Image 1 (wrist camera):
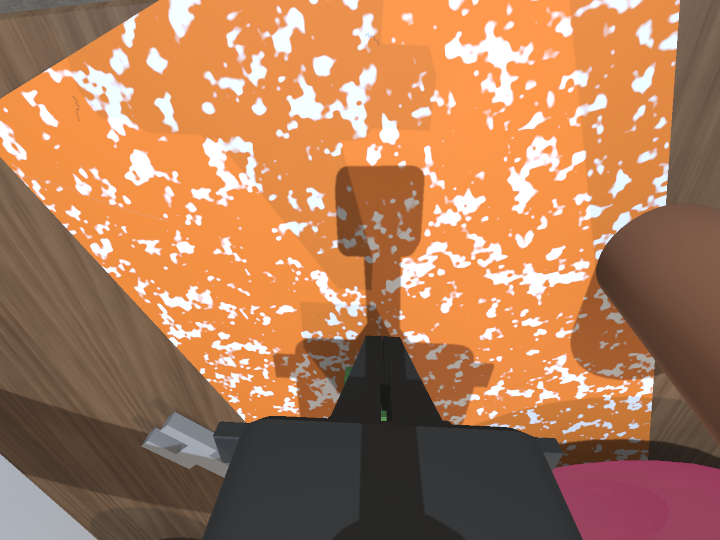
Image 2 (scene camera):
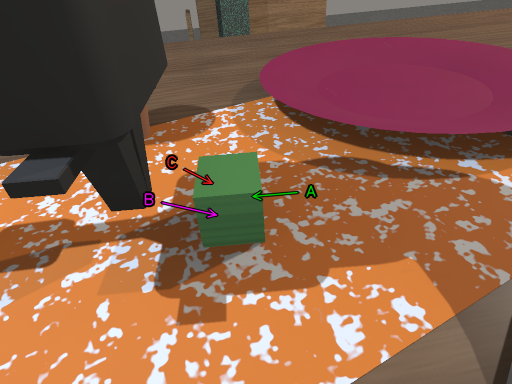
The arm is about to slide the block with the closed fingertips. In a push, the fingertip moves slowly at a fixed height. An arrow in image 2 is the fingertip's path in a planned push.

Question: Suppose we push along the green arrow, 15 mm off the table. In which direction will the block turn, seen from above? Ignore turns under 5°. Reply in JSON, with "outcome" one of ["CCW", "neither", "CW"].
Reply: {"outcome": "neither"}
